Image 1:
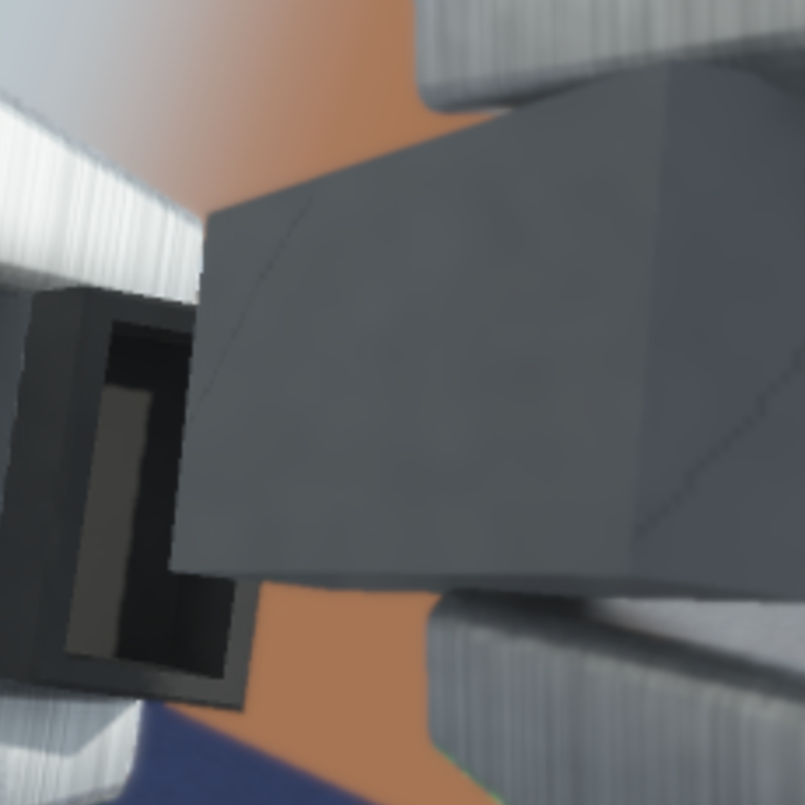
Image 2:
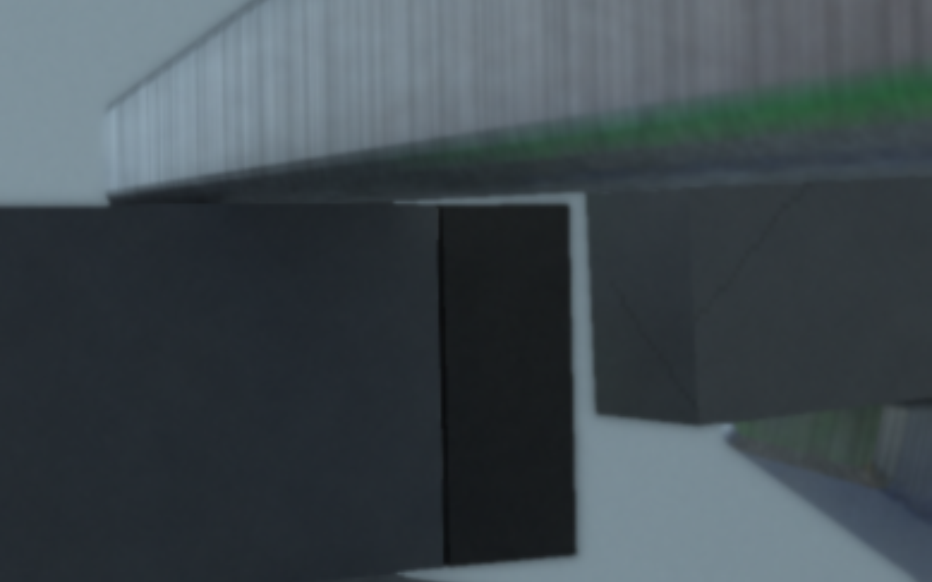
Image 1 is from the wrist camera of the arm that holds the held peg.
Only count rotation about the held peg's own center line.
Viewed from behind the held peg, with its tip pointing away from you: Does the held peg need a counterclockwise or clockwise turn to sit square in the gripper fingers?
Counterclockwise
